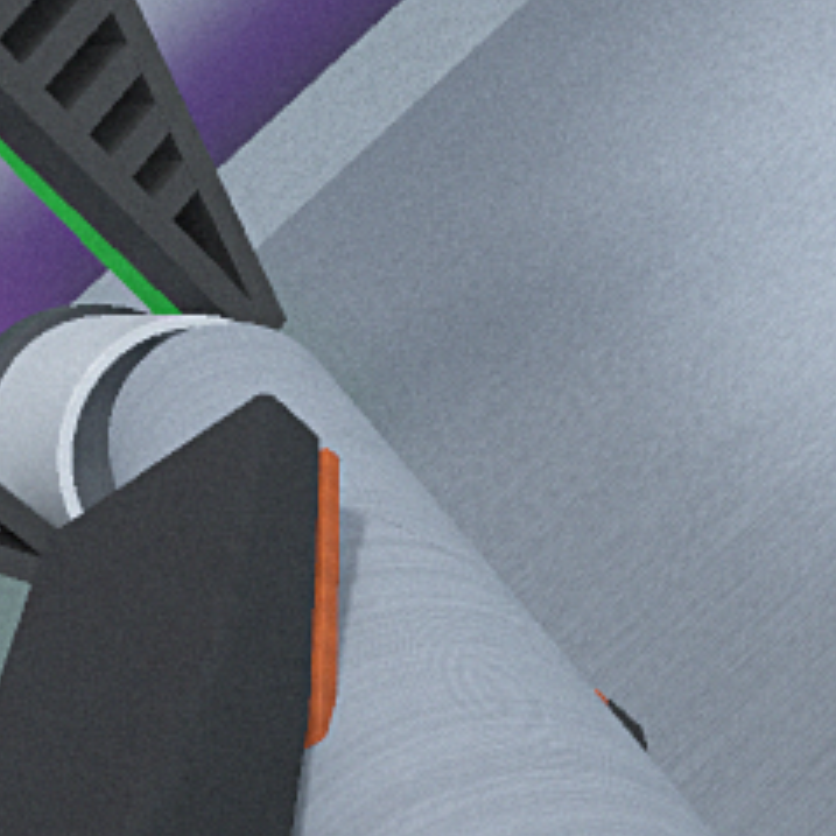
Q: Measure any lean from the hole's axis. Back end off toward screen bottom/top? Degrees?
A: Toward screen bottom, 15°

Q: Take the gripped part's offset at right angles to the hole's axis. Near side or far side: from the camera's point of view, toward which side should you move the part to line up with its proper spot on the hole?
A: Near side

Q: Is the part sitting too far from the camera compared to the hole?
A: Yes

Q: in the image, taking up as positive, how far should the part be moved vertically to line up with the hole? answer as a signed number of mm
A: -3 mm

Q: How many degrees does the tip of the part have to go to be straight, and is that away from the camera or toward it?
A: 10°, toward the camera
